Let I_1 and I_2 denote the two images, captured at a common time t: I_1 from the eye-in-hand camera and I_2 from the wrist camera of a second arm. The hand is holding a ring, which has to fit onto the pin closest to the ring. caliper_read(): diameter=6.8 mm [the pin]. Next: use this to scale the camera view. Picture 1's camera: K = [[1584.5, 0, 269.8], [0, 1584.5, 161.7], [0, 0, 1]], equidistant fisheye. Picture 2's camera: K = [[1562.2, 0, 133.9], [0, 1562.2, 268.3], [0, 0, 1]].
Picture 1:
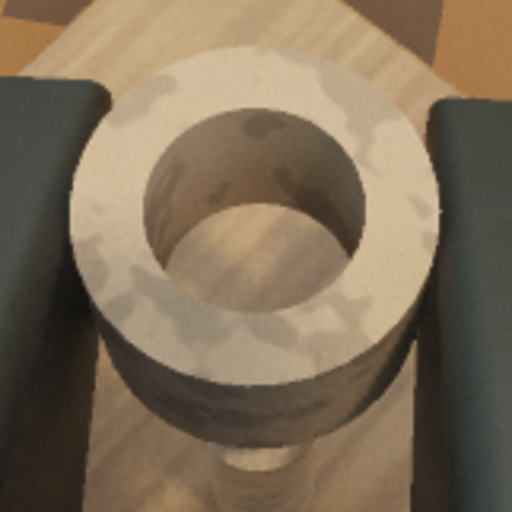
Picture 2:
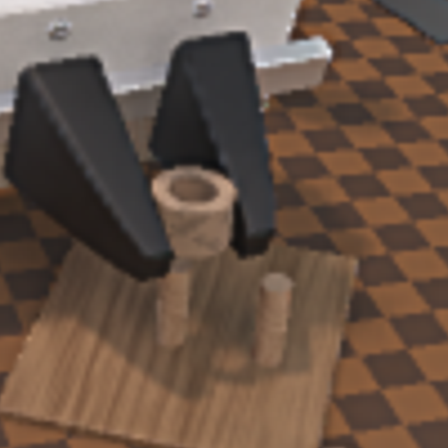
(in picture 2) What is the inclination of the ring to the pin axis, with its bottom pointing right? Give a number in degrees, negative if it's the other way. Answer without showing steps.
0

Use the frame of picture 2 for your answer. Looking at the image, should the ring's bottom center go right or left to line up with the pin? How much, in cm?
left, 0.2 cm

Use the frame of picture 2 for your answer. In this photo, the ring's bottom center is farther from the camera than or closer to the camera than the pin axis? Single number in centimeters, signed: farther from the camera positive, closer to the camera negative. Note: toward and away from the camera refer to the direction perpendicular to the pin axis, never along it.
-0.3
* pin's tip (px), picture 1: (258, 414)
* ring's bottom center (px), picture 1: (258, 293)
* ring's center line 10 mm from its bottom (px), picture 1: (254, 219)
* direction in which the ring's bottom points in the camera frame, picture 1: [0.01, 0.43, 0.90]
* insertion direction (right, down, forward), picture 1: [0.01, 0.43, 0.90]
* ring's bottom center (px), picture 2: (188, 235)
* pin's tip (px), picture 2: (176, 263)
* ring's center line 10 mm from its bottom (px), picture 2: (192, 195)
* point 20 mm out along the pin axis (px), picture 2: (184, 186)
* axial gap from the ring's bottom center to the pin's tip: 1.0 cm
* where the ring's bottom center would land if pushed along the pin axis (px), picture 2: (184, 273)
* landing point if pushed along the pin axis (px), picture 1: (261, 352)
